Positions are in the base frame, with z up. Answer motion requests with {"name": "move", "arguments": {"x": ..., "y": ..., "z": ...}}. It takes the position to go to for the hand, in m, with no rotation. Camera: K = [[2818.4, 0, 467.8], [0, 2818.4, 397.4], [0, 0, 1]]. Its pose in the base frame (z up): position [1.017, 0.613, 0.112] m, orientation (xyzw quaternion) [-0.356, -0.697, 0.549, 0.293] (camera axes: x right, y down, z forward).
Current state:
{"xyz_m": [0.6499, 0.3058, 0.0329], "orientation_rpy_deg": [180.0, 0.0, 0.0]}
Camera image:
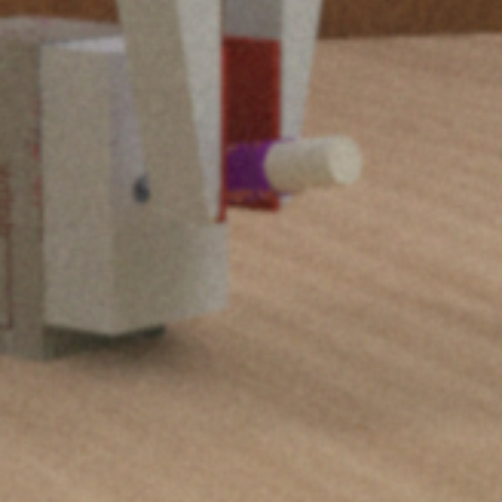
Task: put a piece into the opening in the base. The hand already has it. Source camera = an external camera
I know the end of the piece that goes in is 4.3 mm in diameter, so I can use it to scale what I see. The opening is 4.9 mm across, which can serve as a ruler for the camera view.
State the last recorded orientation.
[180.0, 0.0, 0.0]
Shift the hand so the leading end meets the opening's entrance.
{"name": "move", "arguments": {"x": 0.6496, "y": 0.3040, "z": 0.0315}}
